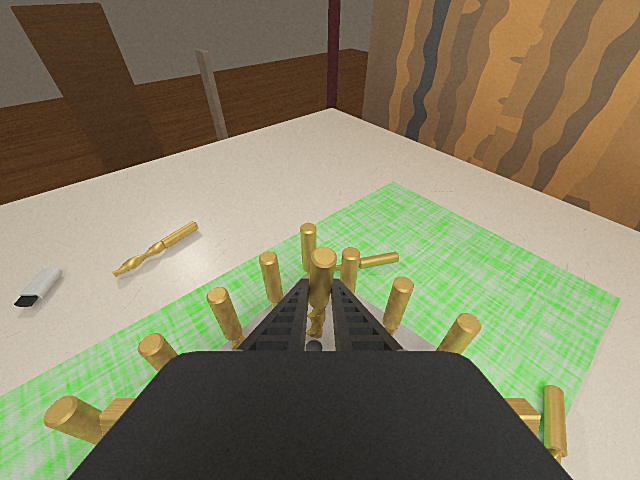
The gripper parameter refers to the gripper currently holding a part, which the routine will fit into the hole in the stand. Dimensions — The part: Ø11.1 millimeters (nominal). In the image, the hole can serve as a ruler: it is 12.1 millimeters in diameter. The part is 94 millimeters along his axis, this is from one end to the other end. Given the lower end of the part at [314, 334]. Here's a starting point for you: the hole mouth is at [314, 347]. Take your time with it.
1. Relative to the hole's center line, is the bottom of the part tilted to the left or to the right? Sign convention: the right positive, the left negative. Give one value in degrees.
-3.2
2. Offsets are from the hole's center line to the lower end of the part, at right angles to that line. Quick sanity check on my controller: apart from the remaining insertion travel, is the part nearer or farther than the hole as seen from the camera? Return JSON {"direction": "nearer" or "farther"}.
{"direction": "farther"}
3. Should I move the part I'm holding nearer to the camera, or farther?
I should move it nearer.
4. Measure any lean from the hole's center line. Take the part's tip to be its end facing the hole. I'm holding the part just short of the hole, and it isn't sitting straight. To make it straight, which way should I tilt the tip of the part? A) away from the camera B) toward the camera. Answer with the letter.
B
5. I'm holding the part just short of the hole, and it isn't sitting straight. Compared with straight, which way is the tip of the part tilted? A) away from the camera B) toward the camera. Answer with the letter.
A
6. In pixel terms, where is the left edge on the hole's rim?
[305, 347]
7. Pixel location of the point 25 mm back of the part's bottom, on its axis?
[316, 319]
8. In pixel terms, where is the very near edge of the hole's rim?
[314, 355]
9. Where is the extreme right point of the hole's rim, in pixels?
[322, 347]
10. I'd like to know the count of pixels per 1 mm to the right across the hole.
1.4
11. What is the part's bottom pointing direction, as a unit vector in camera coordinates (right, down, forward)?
[-0.06, 0.62, 0.78]
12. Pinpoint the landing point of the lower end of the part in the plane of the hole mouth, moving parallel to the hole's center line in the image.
[314, 343]
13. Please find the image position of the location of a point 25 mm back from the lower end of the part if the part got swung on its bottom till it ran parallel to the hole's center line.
[313, 314]
